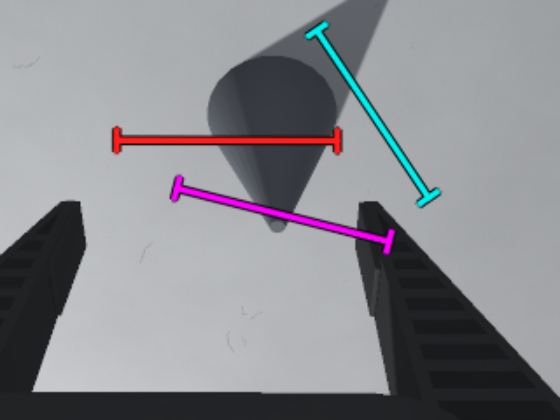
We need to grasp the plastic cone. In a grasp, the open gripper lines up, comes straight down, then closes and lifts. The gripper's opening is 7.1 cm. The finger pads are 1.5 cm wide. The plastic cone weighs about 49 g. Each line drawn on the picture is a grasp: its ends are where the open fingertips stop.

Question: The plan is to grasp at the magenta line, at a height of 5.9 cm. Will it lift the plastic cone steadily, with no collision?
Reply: Yes
